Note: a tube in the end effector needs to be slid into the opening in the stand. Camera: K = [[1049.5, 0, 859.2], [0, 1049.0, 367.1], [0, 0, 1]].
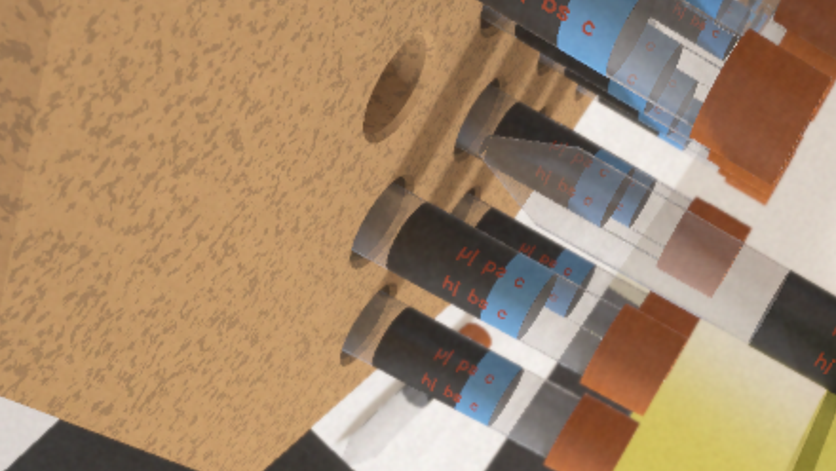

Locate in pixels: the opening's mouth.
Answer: [400, 88]
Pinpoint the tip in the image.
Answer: [484, 145]
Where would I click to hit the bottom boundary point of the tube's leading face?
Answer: [479, 154]
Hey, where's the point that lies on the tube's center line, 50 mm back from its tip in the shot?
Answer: [783, 315]
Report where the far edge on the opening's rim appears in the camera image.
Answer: [417, 97]
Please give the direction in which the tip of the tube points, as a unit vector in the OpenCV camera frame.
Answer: [-0.86, -0.49, -0.14]
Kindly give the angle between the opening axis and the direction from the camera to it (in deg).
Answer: 71°
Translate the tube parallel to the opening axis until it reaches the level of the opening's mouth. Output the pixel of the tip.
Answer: [393, 93]
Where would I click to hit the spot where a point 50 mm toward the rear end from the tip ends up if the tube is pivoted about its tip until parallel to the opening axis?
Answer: [783, 315]
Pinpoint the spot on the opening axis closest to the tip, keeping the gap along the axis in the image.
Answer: [490, 139]
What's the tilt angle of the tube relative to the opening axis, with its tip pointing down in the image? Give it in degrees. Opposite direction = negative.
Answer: 0
